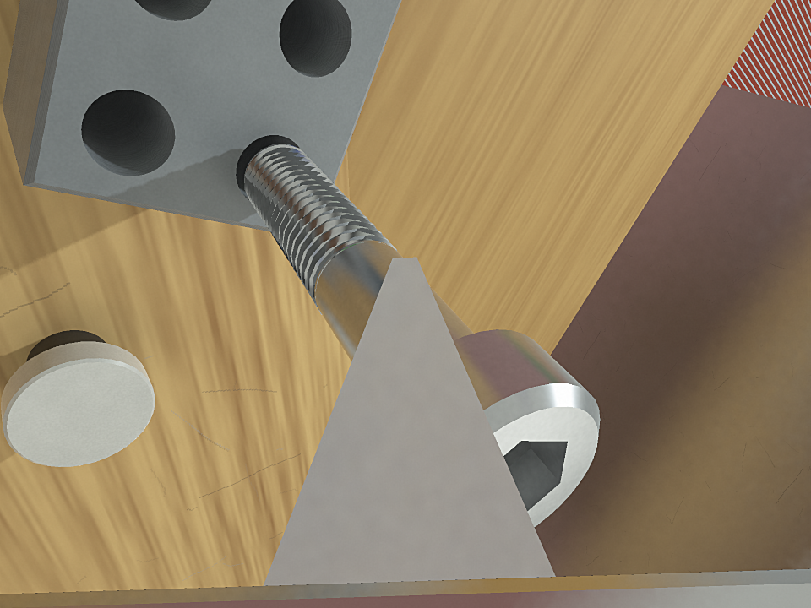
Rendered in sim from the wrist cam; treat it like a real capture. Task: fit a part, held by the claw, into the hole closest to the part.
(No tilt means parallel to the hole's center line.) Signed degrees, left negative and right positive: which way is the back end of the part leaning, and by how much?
-7°
